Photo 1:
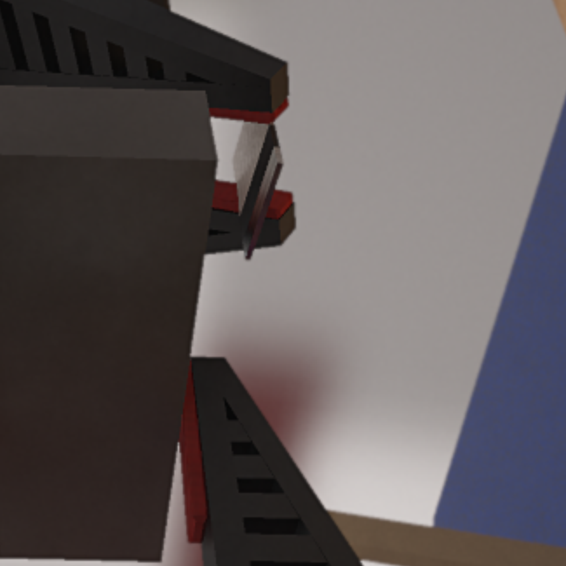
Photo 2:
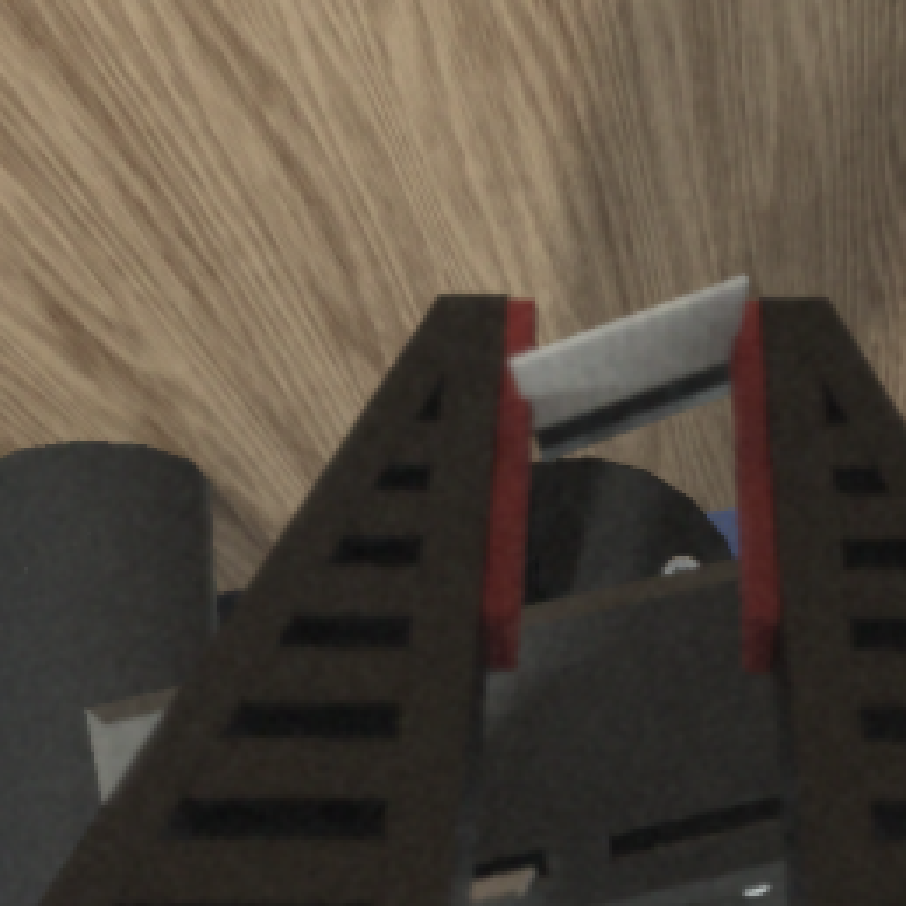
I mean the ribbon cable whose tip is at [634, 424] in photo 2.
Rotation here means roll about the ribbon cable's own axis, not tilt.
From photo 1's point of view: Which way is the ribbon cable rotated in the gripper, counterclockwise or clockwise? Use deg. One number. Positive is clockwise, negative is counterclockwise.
21

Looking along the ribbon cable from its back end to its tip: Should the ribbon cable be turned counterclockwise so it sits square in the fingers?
No

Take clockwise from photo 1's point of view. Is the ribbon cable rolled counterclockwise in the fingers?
No
